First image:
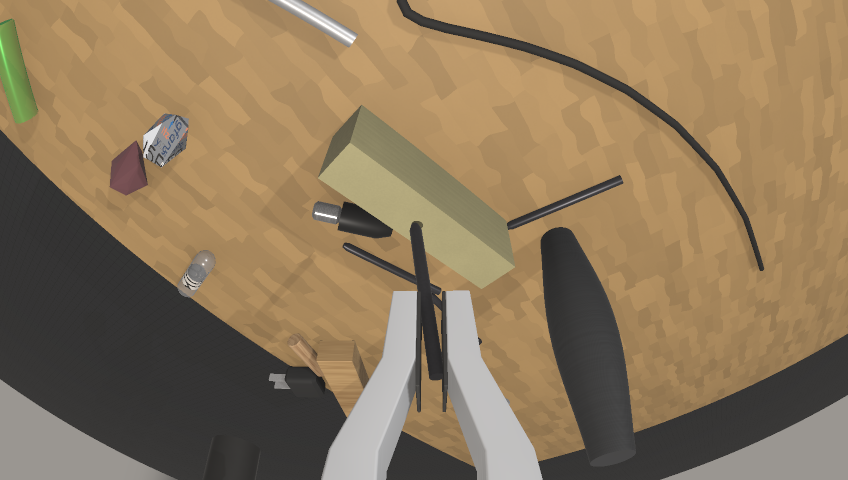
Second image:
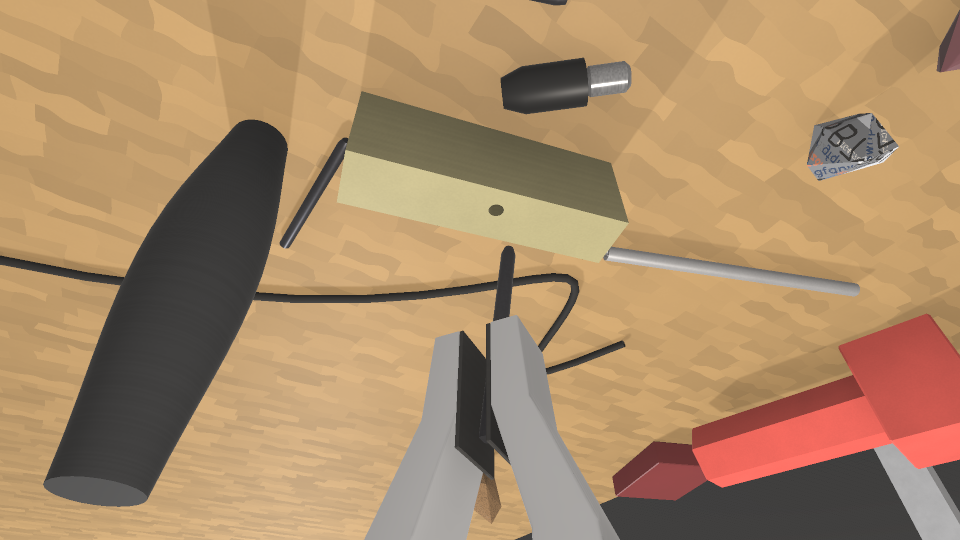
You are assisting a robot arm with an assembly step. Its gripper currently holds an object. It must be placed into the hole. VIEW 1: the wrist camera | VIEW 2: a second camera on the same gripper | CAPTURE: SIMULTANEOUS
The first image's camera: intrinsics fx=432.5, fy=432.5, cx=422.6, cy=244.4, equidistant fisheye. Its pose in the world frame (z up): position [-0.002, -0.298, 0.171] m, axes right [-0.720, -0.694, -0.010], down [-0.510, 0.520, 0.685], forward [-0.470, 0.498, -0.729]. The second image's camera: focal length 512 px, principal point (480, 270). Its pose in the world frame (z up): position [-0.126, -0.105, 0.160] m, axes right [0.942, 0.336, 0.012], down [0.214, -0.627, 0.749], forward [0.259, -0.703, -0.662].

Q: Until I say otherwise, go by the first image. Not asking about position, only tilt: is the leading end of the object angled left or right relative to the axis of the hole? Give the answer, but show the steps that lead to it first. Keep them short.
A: Leading end at (414, 225)
50 mm back along its center line: (430, 334)
If it were straight, that would be at (411, 331)
The difference has a component of 19.9 px right
At about 3.23 px/mm, that's 19.9 / 3.23 = 6.2 mm
Its tail end leans asin(6.2 / 50) = 7° that way, so its leading end points left
Answer: left
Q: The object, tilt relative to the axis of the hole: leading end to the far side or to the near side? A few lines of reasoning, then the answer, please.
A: If it were straight, the object would be seen about 41° from end-on
It's seen about 43° from end-on
Its tail end leans 43 - 41 = 2° to the far side, so its leading end points to the near side
Answer: near side
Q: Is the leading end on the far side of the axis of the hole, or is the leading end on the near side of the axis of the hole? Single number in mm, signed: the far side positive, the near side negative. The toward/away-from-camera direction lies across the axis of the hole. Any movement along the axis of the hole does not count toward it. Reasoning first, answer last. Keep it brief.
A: The first image: leading end at (414, 225), hole at (417, 225)
The second image: leading end at (508, 248), hole at (496, 210)
Let g be the gap along the axis, d the offset away from the first image's camera, and s the offset to the right in the first image
s ≈ -0.8 mm
In the first image it looks 0.1 mm out along the axis: 0.65 g + 0.76 d = 0.1
In the second image it looks 12.8 mm out along the axis: 0.67 g - 0.7 d + 0.24 s = 12.8
Solving: g = 10.3 mm, d = -8.7 mm
Answer: -8.7
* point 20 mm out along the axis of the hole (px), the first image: (415, 259)
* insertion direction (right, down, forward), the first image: [0.01, -0.68, 0.73]
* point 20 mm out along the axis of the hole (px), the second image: (498, 254)
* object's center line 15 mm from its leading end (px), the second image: (505, 284)
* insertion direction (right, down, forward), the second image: [-0.01, -0.75, 0.66]
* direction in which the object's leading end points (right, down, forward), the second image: [0.12, -0.75, 0.65]
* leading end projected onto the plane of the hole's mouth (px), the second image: (507, 227)
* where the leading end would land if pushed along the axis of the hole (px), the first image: (415, 209)
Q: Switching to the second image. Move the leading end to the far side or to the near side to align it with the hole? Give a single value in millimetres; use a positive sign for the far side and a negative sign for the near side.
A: -8.0
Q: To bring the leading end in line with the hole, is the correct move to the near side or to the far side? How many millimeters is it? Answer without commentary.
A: 8.0 mm to the near side
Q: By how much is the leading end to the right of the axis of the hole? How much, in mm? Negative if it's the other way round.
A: 3.5
